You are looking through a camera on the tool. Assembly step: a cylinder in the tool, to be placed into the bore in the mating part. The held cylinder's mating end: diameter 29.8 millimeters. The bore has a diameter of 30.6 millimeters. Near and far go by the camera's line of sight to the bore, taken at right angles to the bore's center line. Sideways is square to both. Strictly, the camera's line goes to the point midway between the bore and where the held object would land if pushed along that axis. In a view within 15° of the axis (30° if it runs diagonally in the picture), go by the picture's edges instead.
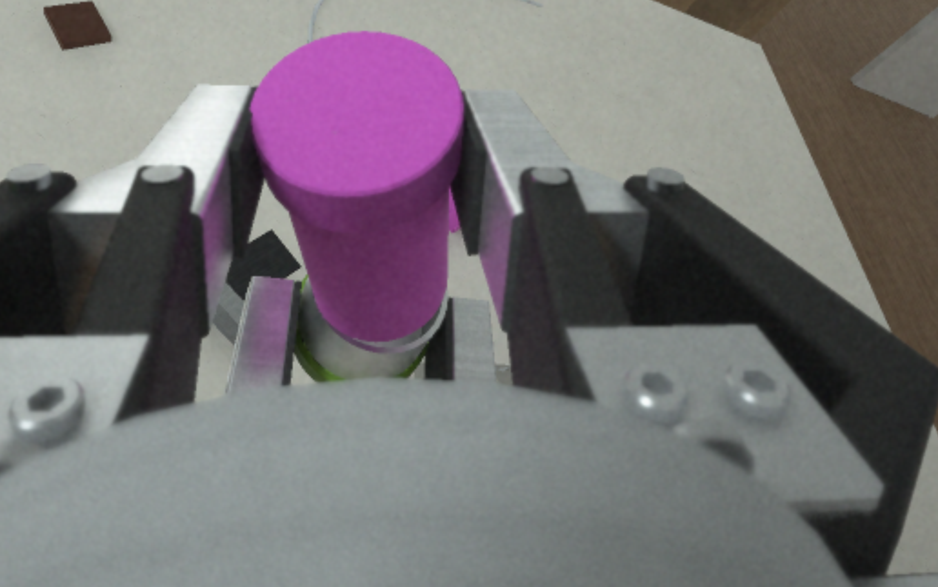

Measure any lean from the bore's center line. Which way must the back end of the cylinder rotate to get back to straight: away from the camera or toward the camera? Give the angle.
Away from the camera, 10°
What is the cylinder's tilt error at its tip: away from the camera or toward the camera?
The tip is off by 10° away from the camera.
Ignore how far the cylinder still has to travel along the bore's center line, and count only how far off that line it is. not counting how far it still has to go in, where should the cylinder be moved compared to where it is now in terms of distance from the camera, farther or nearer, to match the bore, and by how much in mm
farther, 5 mm
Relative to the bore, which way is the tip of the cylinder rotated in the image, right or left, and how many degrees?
Right, 16 degrees
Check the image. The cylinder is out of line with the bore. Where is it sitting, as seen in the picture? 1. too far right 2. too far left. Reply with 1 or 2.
2
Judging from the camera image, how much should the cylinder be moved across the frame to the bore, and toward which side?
1 mm toward the right
